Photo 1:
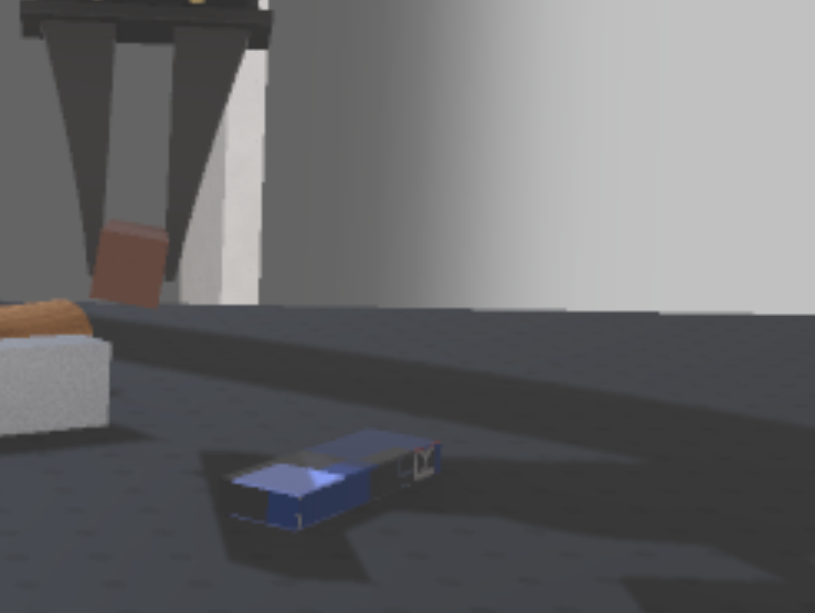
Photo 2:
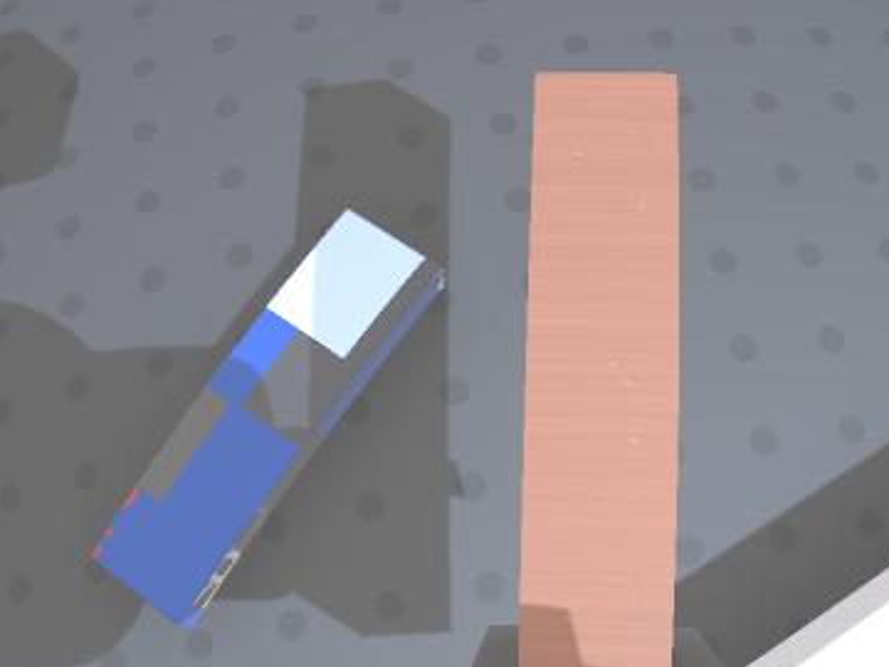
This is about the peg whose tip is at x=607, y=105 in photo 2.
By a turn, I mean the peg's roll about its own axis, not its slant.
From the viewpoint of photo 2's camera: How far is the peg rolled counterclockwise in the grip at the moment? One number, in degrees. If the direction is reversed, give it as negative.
7
